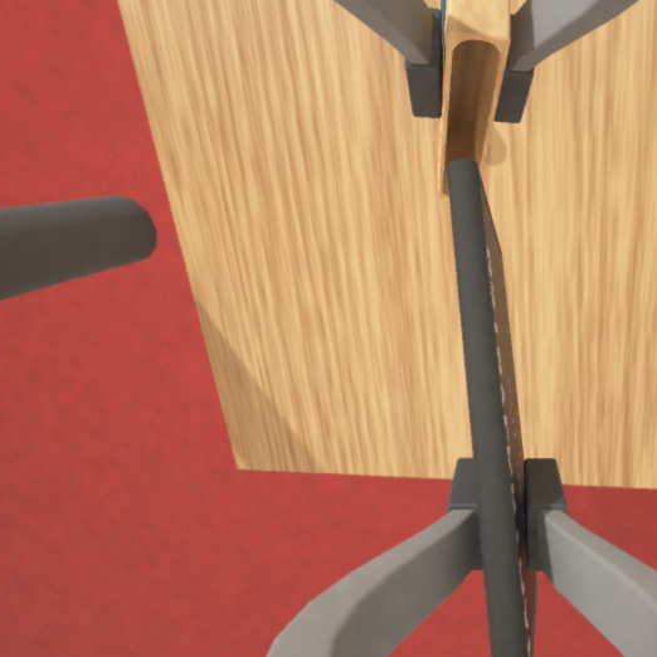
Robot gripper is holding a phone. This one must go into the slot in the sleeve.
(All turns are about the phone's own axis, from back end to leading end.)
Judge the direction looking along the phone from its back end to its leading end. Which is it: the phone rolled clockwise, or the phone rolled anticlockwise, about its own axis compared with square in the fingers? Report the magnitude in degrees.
4.5° anticlockwise
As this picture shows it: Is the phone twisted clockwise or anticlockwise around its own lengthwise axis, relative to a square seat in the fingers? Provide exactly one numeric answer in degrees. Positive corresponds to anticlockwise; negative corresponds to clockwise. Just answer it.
4.5
